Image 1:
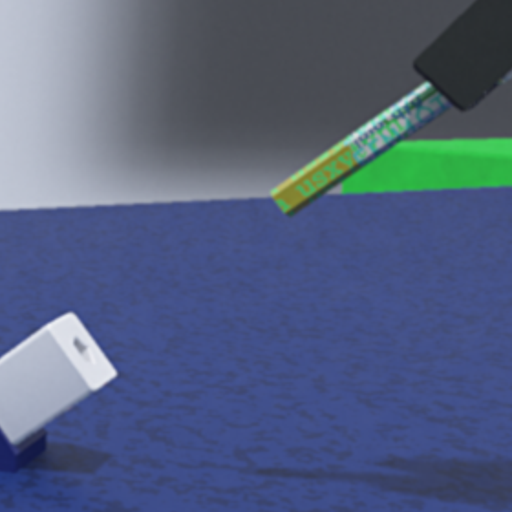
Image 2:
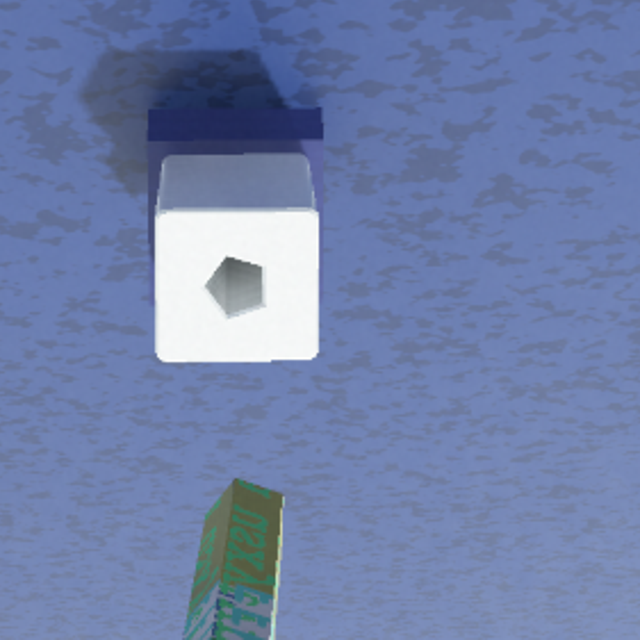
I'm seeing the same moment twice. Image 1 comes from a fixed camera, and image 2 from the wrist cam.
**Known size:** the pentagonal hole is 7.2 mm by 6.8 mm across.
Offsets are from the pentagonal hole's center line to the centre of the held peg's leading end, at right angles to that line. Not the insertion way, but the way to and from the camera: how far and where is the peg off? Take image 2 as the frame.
1 mm too far from the camera
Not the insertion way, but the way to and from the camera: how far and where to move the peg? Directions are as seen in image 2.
1 mm closer to the camera
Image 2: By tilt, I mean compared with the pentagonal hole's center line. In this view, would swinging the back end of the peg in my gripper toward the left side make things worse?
Yes
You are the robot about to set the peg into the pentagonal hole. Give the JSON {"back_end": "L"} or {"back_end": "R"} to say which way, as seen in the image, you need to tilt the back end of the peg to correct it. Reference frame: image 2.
{"back_end": "R"}
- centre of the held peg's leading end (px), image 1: [279, 204]
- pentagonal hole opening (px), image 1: [83, 350]
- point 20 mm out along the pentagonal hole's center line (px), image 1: [154, 300]
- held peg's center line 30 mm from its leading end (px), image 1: [412, 113]
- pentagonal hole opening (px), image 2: [236, 286]
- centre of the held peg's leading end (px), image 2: [248, 516]
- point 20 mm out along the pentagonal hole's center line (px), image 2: [237, 351]
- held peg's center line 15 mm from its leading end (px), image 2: [236, 608]
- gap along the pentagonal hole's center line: 53 mm
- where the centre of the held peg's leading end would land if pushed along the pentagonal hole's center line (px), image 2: [242, 298]
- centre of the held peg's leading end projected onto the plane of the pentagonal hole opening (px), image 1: [79, 345]
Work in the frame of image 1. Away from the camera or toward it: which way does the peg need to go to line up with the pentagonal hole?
away
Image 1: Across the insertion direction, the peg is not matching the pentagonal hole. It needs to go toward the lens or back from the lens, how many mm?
Back from the lens, 1 mm.
